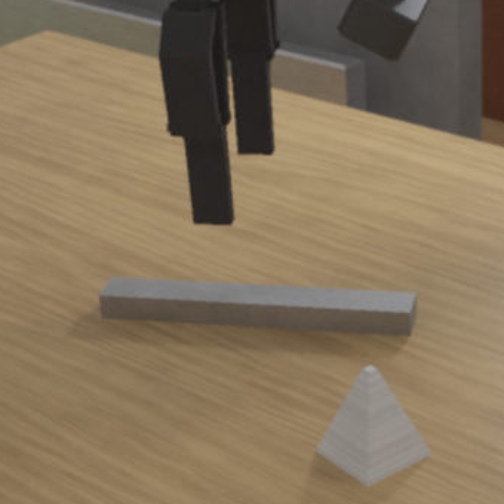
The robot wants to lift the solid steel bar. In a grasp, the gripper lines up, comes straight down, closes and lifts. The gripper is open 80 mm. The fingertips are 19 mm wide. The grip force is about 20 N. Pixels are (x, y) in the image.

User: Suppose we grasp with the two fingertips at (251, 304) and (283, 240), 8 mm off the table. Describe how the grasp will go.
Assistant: A finger hits the solid steel bar on the way in.
